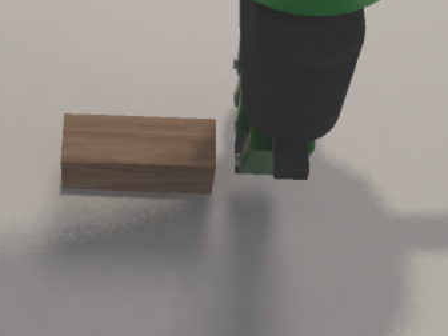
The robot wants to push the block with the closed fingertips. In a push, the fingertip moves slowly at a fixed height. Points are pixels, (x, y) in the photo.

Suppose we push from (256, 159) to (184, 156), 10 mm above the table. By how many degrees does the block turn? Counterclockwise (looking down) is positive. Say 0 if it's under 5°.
0
